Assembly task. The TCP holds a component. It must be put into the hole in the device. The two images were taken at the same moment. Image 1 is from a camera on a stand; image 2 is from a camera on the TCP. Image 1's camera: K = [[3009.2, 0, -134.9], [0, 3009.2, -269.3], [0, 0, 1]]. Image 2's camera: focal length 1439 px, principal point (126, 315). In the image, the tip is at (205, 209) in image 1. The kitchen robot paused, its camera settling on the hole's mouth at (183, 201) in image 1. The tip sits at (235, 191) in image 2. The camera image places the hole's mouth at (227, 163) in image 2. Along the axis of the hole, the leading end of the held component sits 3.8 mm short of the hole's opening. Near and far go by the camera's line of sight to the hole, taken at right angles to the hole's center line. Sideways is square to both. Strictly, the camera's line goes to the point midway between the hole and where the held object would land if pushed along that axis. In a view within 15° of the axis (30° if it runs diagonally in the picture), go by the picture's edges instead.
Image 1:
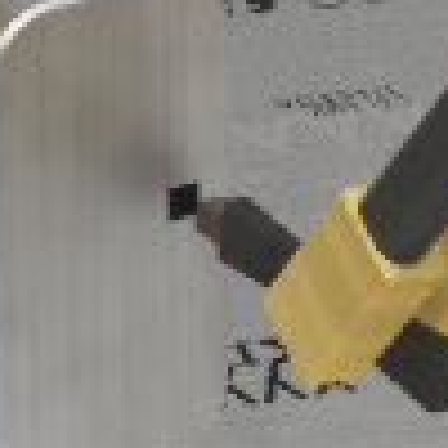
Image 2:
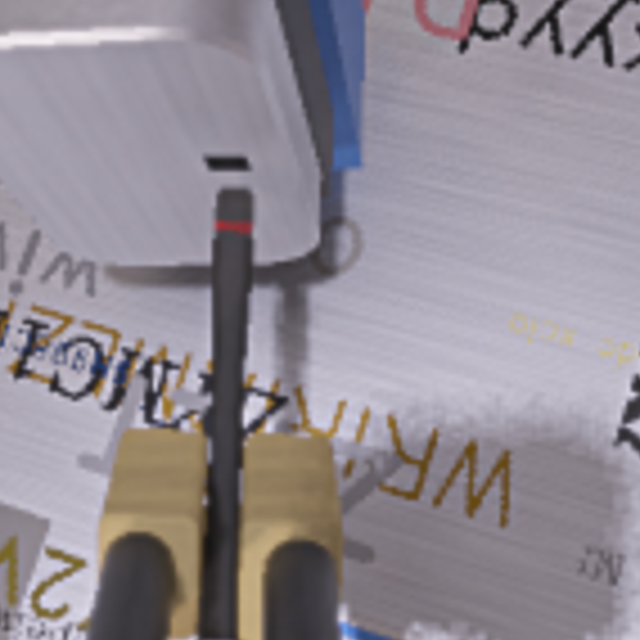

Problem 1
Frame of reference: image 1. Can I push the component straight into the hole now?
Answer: No. Turn the component 9° counterclockwise, as seen from its back end. Move the component 1 mm down in the image and 1 mm towards the camera. Then slide it straight in.

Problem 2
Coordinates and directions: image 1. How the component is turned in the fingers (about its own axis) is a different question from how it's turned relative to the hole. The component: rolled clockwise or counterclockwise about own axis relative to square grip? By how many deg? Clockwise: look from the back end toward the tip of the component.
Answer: Unclear from this view: probably between 23° clockwise and 9° counterclockwise. I'd look again from closer, or from another side.
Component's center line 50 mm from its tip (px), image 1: (431, 368)
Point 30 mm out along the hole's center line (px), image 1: (310, 292)
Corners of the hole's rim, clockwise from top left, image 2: (202, 155), (245, 154), (251, 170), (209, 171)
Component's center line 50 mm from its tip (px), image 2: (219, 618)
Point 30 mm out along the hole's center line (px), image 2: (217, 407)
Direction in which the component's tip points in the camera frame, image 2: [0.05, -0.96, 0.26]
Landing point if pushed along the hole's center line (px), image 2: (236, 162)
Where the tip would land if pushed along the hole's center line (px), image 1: (190, 198)
